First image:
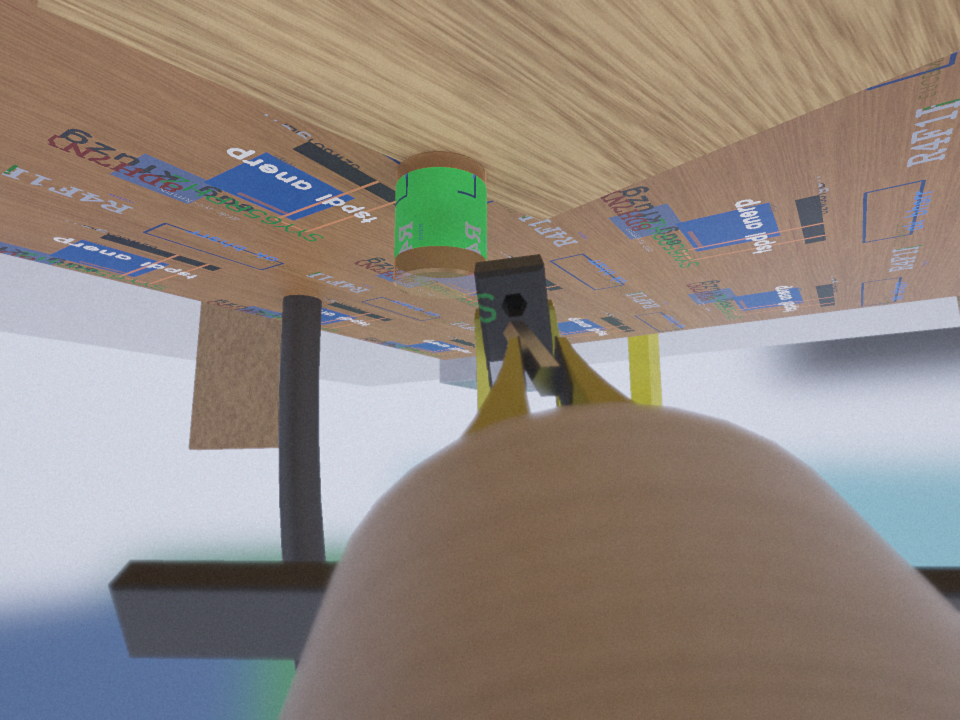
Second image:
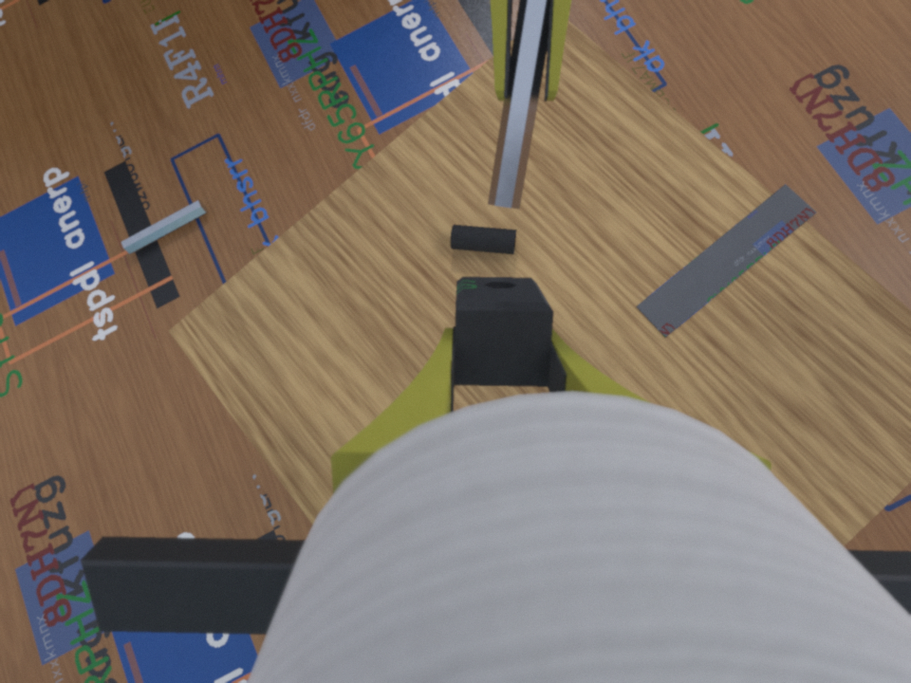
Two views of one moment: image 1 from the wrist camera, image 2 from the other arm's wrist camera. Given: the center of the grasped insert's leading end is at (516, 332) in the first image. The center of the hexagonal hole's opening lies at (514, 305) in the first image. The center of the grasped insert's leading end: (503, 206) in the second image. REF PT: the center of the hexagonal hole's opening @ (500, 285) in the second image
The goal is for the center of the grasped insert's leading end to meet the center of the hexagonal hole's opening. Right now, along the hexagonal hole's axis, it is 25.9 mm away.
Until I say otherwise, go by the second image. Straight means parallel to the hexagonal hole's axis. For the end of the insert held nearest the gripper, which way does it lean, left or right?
right
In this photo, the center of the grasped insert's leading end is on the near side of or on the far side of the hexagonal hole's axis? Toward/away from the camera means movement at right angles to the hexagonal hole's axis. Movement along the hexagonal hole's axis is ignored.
near side
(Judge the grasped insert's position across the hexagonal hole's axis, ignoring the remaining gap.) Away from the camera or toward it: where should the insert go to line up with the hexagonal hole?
Away from it
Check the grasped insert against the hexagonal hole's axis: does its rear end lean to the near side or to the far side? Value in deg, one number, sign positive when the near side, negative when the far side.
-3
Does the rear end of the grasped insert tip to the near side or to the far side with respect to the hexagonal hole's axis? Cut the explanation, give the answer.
far side
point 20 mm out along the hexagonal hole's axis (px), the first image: (515, 318)
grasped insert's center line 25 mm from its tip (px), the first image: (528, 350)
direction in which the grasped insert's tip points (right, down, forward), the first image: [-0.10, -0.28, 0.96]
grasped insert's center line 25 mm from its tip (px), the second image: (517, 122)
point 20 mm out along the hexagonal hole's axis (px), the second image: (502, 224)
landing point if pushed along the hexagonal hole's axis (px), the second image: (500, 287)
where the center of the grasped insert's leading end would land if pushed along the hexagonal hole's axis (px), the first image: (514, 314)
